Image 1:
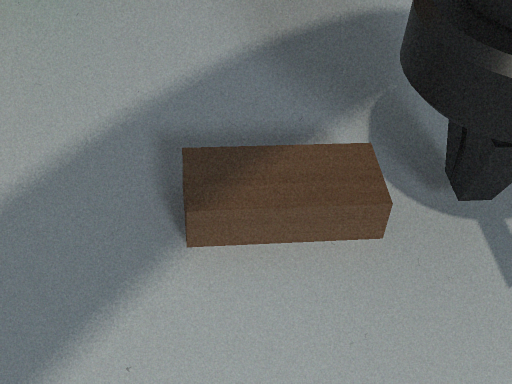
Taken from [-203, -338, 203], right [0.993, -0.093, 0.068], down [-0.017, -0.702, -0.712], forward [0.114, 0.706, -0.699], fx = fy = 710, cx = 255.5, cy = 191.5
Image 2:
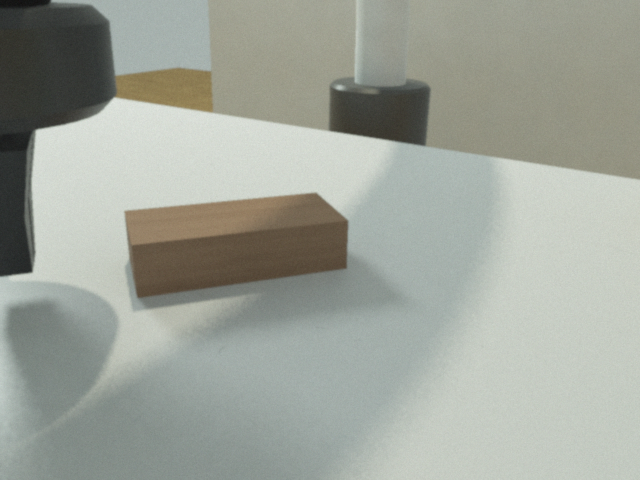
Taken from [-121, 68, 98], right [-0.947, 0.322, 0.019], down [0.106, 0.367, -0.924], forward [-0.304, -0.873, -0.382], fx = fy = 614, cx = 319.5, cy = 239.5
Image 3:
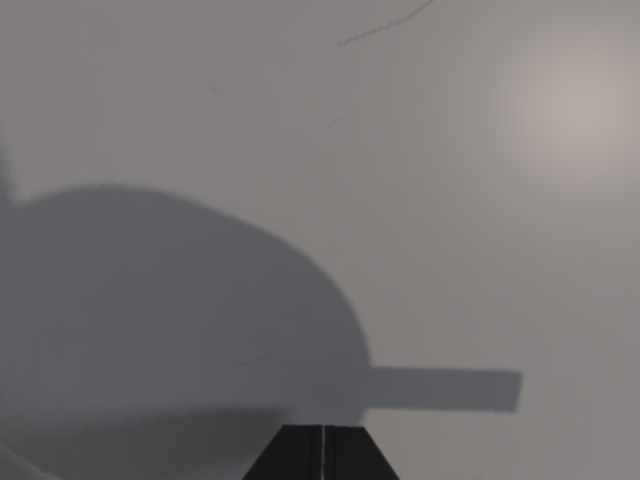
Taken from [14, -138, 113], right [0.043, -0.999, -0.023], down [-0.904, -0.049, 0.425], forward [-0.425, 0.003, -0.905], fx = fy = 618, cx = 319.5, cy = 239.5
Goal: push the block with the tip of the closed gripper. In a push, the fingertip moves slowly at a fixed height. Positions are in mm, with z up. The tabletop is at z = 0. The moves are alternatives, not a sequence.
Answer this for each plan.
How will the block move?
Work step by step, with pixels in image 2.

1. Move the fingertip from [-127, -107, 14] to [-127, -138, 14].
Center of mass: [235, 239]
Path: [150, 283] to [140, 245]
Looking along the push, its line passes 35 mm left of the center of mass.
Pushing on the left turns it clockwise.
Answer: It slides, and turns clockwise by about 25° (seen from above).

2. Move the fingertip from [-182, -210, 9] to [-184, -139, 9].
Center of mass: [235, 239]
Path: [250, 184] to [297, 238]
Looking along the push, its line passes 23 mm left of the center of mass.
Pushing on the left turns it clockwise.
Answer: It slides, and turns clockwise by about 40° (seen from above).

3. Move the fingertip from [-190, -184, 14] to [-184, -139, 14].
Center of mass: [235, 239]
Path: [282, 190] to [296, 226]
Looking along the push, its line passes 23 mm left of the center of mass.
Pushing on the left turns it clockwise.
Answer: It slides, and turns clockwise by about 35° (seen from above).

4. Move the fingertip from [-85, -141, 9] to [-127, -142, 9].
Center of mass: [235, 239]
Path: [12, 266] to [143, 251]
The line of the push goes through the center of mass.
That leaves almost no lever to turn it.
Answer: It slides along with almost no turn.

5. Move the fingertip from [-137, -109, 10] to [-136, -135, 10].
Center of mass: [235, 239]
Path: [183, 288] to [171, 255]
Looking along the push, its line passes 25 mm left of the center of mass.
Pushing on the left turns it clockwise.
Answer: It slides, and turns clockwise by about 25° (seen from above).
